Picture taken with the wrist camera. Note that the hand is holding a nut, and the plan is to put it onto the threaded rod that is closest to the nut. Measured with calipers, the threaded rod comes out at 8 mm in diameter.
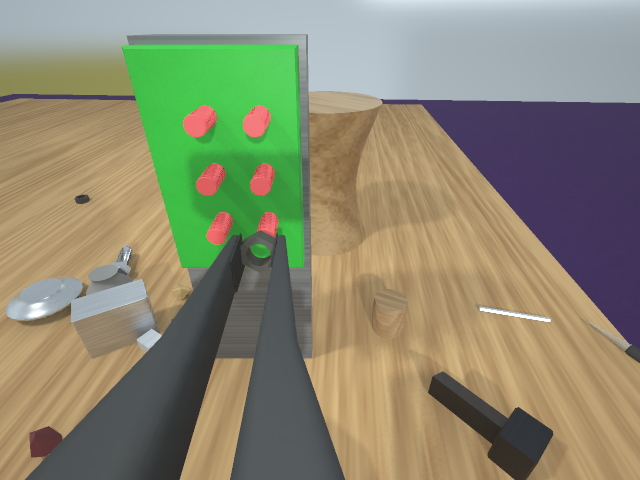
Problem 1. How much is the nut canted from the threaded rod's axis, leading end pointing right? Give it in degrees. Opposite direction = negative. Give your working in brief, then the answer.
Leading end at (261, 247)
10 mm back along its center line: (257, 258)
If it were straight, that would be at (257, 263)
The difference has a component of 1.6 px left
At about 2.81 px/mm, that's 1.6 / 2.81 = 0.6 mm
Its back end leans asin(0.6 / 10) = 3° that way, so its leading end points right
Answer: 3
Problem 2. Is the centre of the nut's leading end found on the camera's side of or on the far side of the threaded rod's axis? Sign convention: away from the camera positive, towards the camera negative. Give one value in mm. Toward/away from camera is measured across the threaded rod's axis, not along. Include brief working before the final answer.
Leading end at (261, 247), threaded rod at (265, 237)
Gap along the axis ≈ 9.5 mm
Pushed straight on, it lands at (265, 234)
Its miss has a component of 2.4 px towards the camera
Scale that way ≈ 2.05 px/mm
Offset = 2.4 / 2.05 = 1.2 mm
Answer: -1.2
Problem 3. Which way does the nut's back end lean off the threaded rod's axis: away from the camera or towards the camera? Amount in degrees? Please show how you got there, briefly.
If it were straight, the nut would be seen about 35° from end-on
It's seen about 26° from end-on
Its back end leans 35 - 26 = 9° towards the camera, so its leading end points away from the camera
Answer: Towards, 9°
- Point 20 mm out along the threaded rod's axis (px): (257, 266)
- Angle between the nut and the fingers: 11°
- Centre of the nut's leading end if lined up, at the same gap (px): (261, 250)
